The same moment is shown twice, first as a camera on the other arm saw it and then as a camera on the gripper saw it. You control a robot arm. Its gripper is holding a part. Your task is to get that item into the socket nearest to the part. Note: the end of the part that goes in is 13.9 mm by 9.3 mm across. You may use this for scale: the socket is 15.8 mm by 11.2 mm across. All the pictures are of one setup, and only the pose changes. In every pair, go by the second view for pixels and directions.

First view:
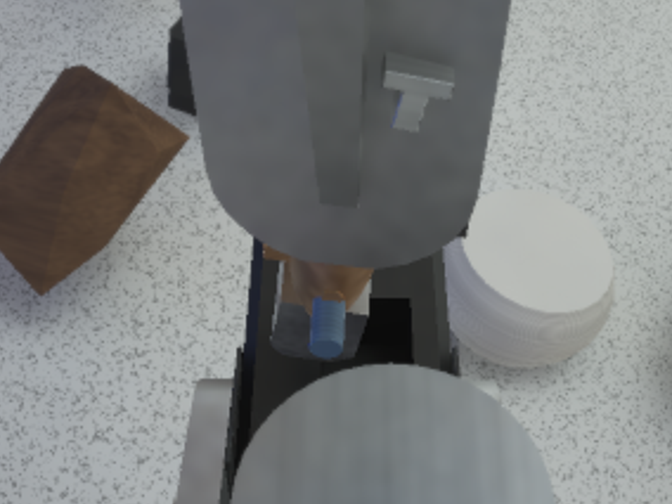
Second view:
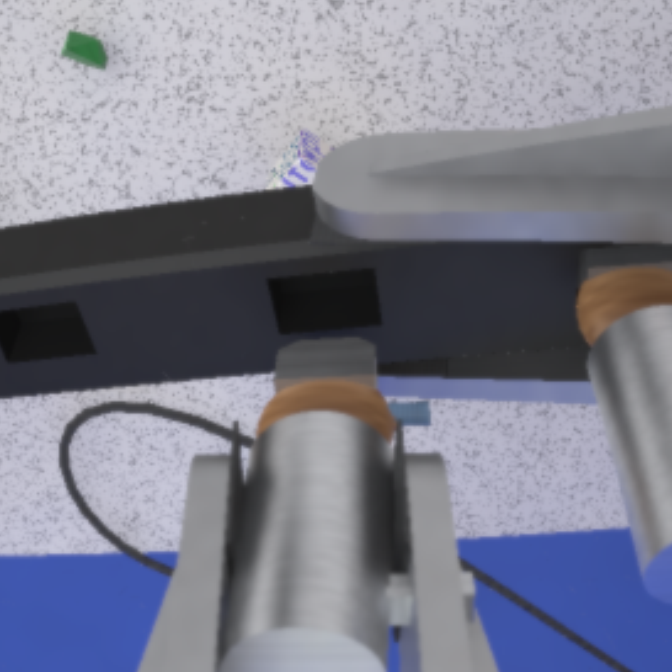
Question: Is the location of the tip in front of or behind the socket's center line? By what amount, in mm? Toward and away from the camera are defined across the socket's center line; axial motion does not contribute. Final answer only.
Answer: 6.9 mm behind

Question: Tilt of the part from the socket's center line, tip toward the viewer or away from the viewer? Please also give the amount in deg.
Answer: 11° away
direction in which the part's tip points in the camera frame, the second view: [0.11, -0.59, 0.80]
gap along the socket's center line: 4.0 mm

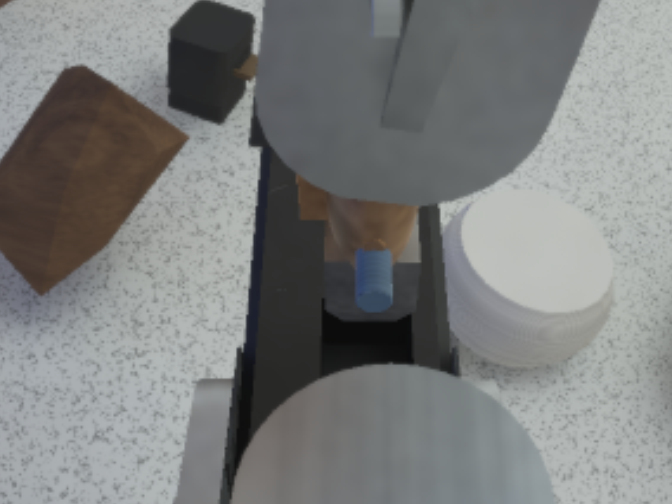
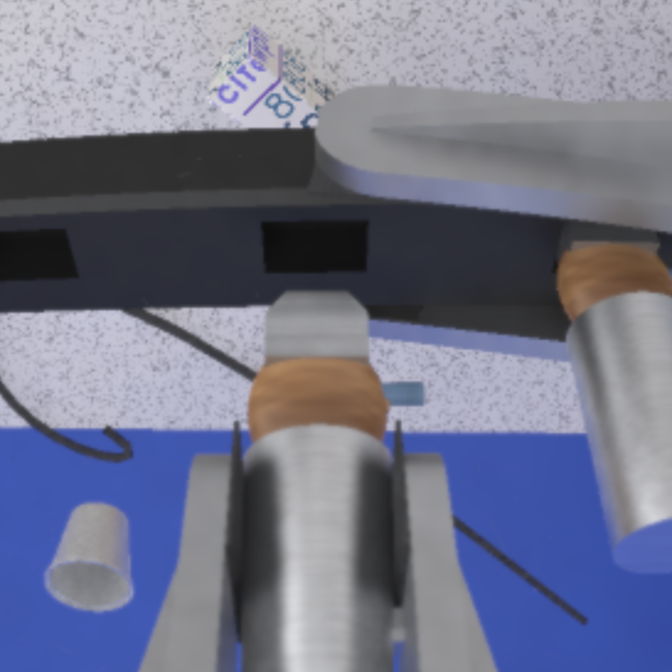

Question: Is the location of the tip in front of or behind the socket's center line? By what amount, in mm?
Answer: 0.0 mm

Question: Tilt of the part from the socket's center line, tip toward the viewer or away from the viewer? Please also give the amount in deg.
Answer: 0°
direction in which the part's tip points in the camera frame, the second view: [0.03, -0.82, 0.57]
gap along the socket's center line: 11.5 mm

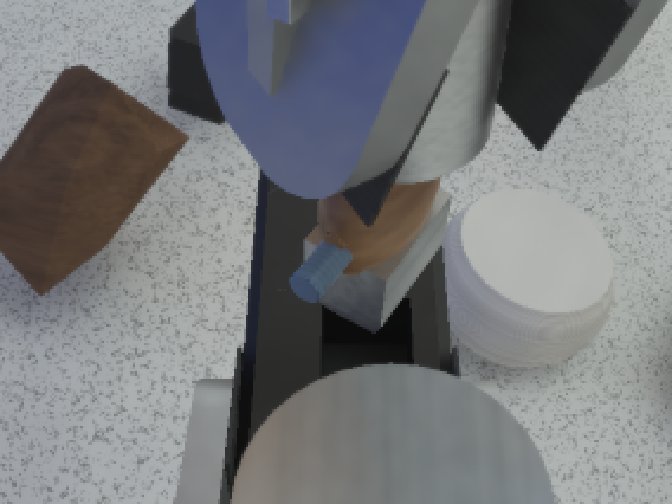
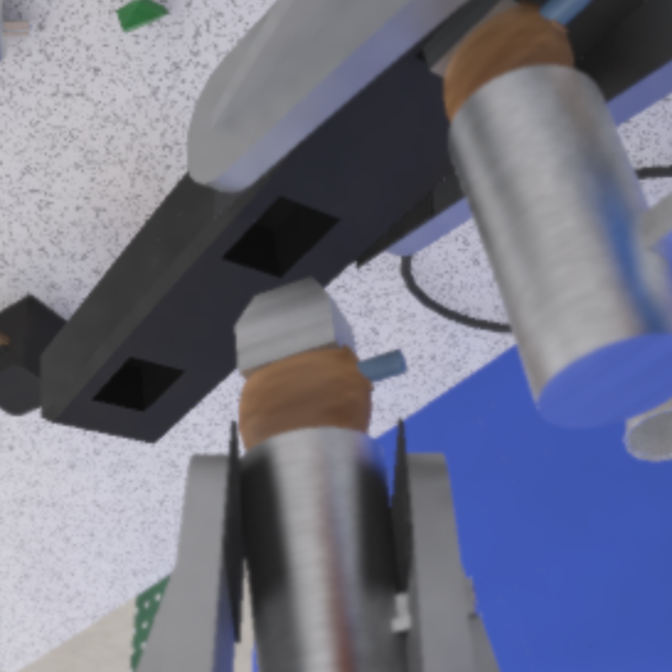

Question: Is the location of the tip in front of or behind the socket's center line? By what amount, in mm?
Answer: 0.7 mm in front

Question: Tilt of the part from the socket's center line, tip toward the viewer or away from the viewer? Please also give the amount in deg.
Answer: 2° away
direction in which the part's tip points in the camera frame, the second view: [-0.07, -0.85, 0.51]
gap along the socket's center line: 11.4 mm

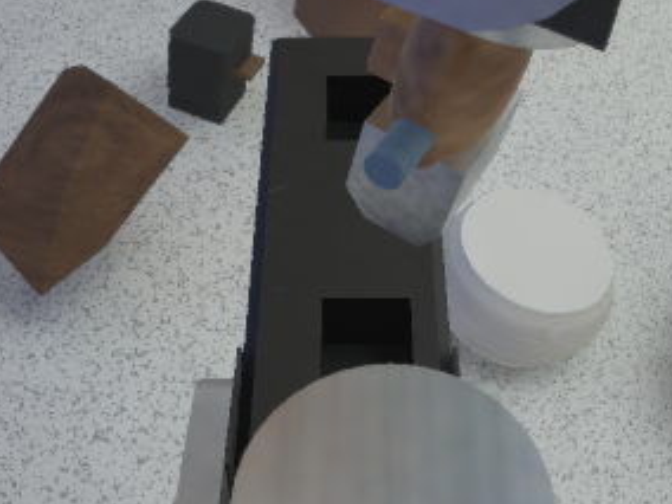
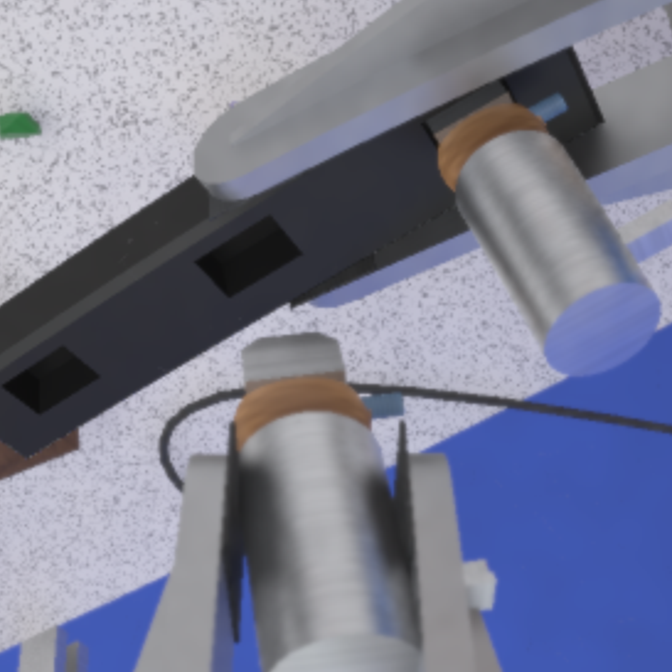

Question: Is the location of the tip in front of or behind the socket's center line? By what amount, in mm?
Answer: 4.7 mm in front

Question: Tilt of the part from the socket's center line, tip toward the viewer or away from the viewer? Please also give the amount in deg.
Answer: 11° away
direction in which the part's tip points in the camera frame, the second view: [-0.07, -0.61, 0.79]
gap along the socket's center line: 28.9 mm
